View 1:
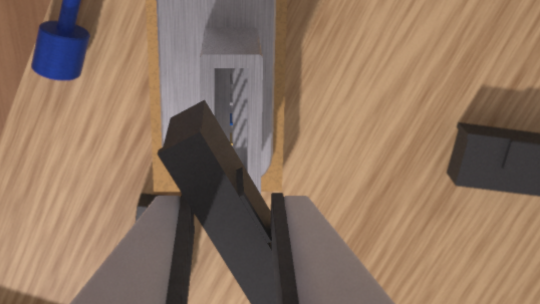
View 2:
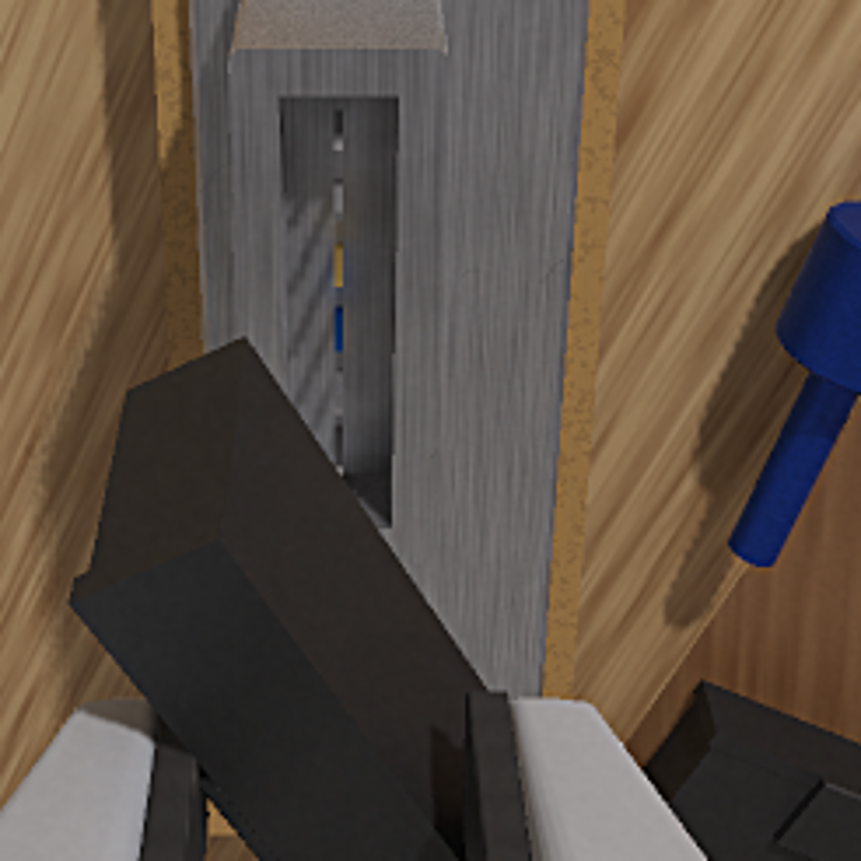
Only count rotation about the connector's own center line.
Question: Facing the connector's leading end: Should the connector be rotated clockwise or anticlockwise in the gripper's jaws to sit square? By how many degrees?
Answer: Anticlockwise, 29°
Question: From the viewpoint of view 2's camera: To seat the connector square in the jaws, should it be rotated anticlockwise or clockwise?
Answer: Clockwise
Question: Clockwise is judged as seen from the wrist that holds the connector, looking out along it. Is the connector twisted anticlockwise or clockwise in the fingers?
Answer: Anticlockwise
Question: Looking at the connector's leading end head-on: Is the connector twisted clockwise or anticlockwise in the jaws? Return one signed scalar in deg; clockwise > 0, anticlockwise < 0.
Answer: 29
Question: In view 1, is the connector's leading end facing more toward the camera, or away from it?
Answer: Away
